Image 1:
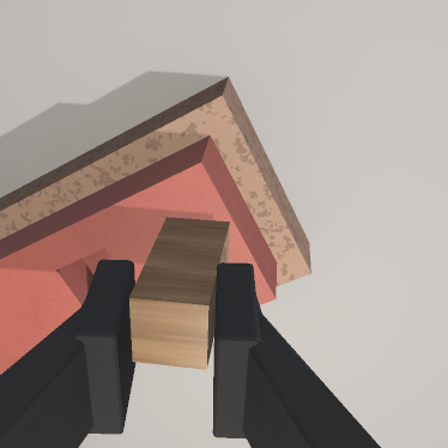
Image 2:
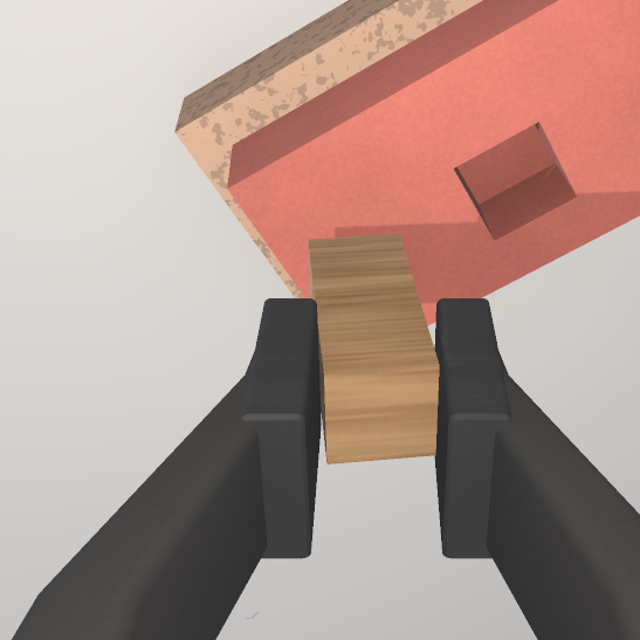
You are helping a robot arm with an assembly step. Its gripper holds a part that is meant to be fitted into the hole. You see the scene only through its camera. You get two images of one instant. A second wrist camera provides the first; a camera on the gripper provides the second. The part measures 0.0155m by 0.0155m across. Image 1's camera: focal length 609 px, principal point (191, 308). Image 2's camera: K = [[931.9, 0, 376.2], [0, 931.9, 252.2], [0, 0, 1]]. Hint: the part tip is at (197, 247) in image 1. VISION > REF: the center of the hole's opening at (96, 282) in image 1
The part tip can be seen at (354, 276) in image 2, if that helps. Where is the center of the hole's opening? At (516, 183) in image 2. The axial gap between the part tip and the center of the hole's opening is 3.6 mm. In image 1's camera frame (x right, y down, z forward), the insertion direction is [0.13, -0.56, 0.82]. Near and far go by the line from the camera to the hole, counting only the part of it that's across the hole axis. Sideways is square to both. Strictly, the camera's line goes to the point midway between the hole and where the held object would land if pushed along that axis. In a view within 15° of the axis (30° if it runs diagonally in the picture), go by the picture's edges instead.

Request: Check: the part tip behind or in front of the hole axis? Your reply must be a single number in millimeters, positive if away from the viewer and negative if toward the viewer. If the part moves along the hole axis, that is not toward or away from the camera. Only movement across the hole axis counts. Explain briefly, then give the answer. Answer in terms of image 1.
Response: Image 1: leading end at (197, 247), hole at (96, 282)
Image 2: leading end at (354, 276), hole at (516, 183)
Let g be the gap along the axis, d the offset away from image 1's camera, and s the offset to the right in image 1
s ≈ 21.2 mm
In image 1 it looks -18.8 mm out along the axis: 0.58 g + 0.81 d - 0.09 s = -18.8
In image 2 it looks 0.7 mm out along the axis: 0.46 g - 0.57 d - 0.68 s = 0.7
Solving: g = 3.7 mm, d = -23.5 mm
Final answer: -23.5
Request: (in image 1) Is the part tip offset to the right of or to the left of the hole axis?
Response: Right
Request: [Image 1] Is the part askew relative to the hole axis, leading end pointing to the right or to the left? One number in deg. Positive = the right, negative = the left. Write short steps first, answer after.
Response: Leading end at (197, 247)
30 mm back along its center line: (175, 313)
If it were straight, that would be at (180, 316)
The difference has a component of 5.0 px to the left
At about 4.8 px/mm, that's 5.0 / 4.8 = 1.0 mm
Its tail end leans asin(1.0 / 30) = 2° that way, so its leading end points to the right
Final answer: 2
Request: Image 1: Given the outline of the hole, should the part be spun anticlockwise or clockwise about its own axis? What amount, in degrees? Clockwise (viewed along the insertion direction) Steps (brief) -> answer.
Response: Across its leading end, its midline runs from (166, 245) to (228, 250)
Matched to the hole, that would run from (170, 259) to (225, 236)
So it's rolled about 29° clockwise
Final answer: Anticlockwise, 29°
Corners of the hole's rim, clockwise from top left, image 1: (56, 270), (104, 248), (136, 295), (88, 314)
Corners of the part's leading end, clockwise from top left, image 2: (307, 239), (399, 234), (398, 311), (310, 317)
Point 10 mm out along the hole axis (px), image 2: (530, 208)
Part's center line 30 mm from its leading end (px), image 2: (375, 382)
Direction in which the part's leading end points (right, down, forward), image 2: [-0.12, -0.49, 0.87]
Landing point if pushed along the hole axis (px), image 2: (353, 266)
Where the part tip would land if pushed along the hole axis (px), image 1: (199, 241)
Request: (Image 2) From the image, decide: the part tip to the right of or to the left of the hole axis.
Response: Left
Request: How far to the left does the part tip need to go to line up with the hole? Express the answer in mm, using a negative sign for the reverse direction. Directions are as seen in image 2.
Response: -31.1
